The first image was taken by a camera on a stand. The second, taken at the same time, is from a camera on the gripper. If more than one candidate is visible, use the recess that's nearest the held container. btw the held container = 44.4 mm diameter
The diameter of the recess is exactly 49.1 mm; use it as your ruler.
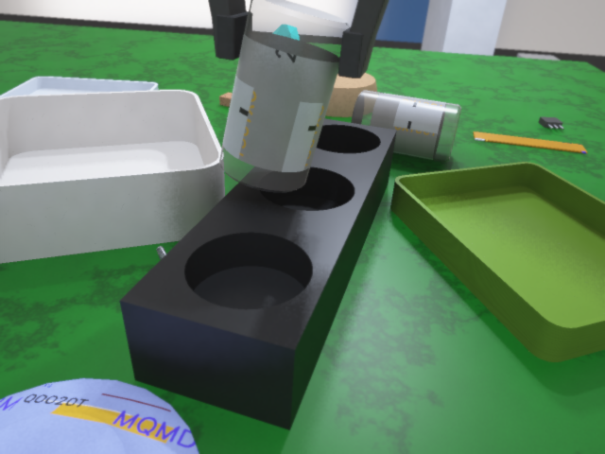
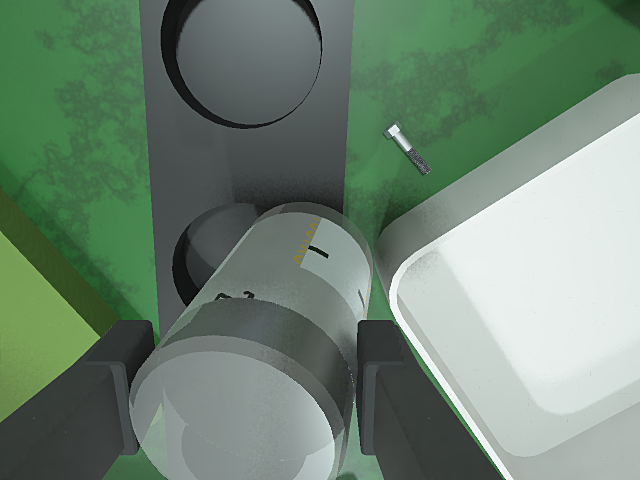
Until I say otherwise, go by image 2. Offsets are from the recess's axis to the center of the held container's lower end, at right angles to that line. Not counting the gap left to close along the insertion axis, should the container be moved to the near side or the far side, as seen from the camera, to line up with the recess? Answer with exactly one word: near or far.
far
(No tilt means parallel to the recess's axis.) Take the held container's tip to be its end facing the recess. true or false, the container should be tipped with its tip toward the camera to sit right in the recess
false
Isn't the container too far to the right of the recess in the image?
Yes
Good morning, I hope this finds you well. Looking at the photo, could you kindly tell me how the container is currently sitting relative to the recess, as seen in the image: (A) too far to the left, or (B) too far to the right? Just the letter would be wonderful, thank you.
B
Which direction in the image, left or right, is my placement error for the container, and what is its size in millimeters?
Right, 21 mm
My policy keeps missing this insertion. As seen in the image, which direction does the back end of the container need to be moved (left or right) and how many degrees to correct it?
Right, 9 degrees
